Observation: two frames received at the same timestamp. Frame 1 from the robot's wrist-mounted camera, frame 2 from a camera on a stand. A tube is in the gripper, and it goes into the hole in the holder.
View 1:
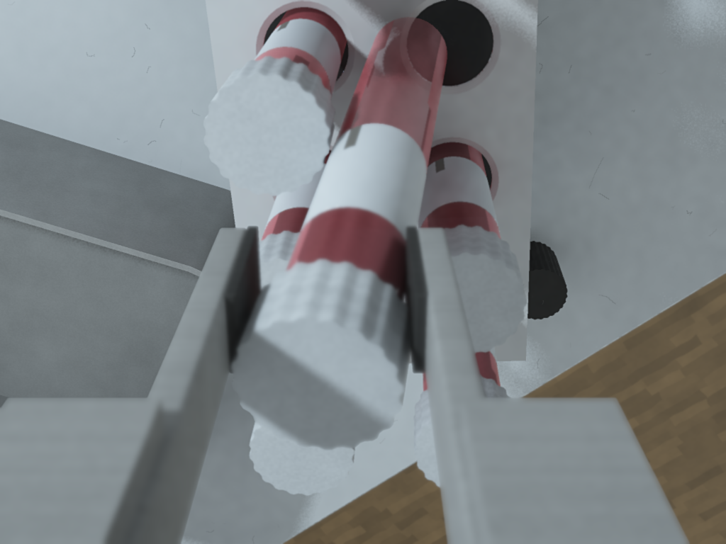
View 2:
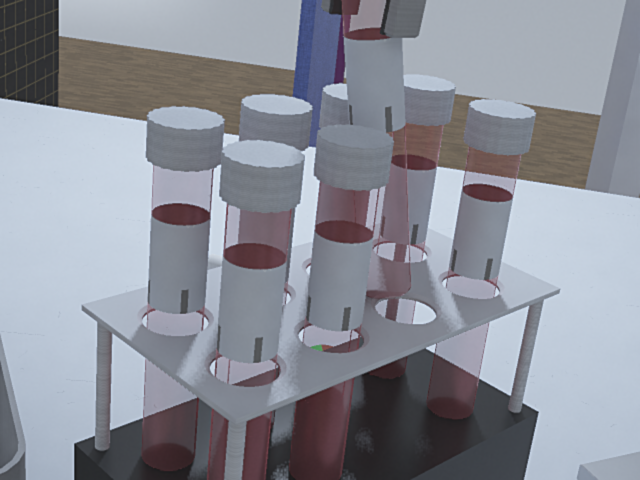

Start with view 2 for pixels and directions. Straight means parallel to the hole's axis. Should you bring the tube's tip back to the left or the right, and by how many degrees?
The left, 10°
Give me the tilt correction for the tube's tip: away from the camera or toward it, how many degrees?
Toward the camera, 2°
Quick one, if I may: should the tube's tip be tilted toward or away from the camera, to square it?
Toward
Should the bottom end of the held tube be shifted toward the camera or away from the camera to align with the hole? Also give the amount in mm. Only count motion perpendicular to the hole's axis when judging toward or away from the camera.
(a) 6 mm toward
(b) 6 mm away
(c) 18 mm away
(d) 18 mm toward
a
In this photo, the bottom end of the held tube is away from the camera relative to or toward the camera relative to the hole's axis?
away
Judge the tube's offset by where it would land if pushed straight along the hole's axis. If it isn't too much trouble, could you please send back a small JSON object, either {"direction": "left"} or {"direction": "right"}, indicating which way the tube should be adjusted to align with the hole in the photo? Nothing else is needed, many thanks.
{"direction": "right"}
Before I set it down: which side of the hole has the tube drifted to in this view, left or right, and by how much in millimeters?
Left, 8 millimeters
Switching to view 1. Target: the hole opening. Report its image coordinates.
(450, 45)
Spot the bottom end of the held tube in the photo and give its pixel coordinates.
(409, 52)
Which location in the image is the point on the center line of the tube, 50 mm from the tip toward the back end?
(384, 144)
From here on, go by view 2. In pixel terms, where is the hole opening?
(406, 307)
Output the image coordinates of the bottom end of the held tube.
(385, 288)
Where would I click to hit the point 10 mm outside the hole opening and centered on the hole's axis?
(410, 281)
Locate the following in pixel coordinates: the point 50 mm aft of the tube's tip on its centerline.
(378, 154)
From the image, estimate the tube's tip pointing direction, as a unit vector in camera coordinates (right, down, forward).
[0.07, 0.91, 0.40]
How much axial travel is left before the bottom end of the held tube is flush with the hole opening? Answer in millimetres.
3 mm
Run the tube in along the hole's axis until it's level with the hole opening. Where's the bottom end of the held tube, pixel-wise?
(384, 296)
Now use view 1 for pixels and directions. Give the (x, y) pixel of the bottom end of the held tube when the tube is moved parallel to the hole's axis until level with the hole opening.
(409, 50)
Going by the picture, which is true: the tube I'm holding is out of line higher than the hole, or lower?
lower
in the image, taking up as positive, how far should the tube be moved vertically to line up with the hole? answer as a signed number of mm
+1 mm
